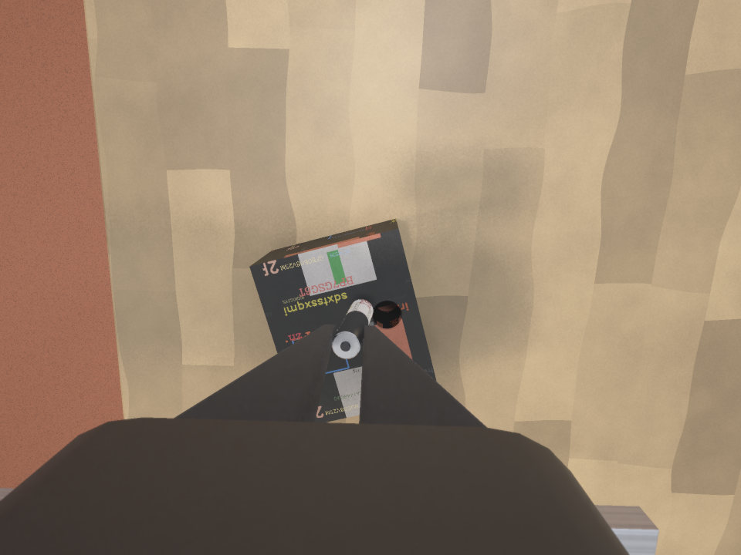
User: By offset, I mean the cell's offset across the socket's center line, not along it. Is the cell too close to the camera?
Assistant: Yes.

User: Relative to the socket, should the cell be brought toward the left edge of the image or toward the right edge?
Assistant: It should be brought toward the right edge.

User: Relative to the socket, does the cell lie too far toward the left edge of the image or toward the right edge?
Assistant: It lies too far toward the left edge.

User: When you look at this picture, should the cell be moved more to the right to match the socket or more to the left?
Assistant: right

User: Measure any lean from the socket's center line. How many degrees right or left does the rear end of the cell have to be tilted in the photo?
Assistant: 5° right.
